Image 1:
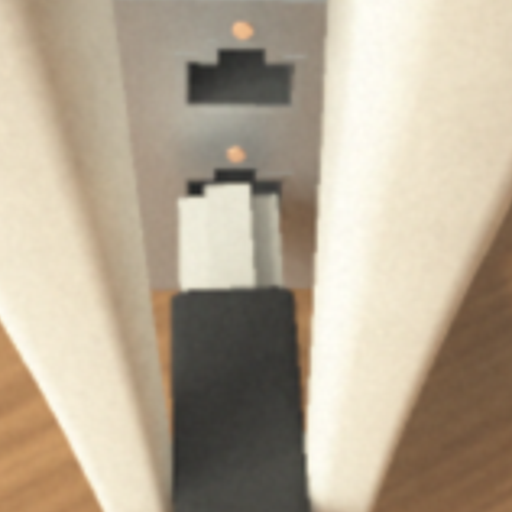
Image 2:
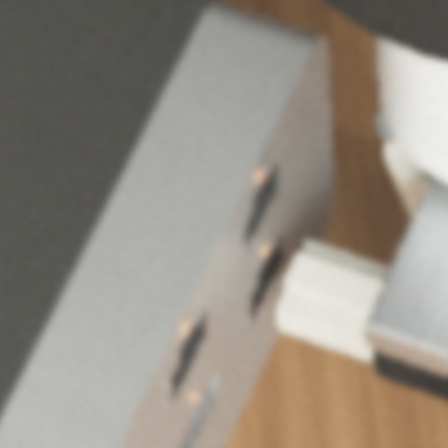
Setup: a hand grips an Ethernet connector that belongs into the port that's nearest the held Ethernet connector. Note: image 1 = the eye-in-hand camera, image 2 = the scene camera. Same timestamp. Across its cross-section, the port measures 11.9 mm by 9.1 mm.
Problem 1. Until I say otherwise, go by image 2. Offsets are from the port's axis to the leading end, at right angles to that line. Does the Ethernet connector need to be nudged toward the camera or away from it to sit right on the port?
Away from it
